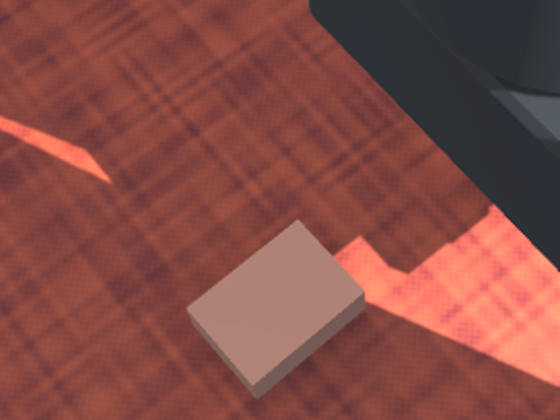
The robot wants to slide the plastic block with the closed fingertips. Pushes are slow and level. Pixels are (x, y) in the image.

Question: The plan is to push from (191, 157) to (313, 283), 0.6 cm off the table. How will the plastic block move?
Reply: It slides, and turns clockwise by about 50° (seen from above).
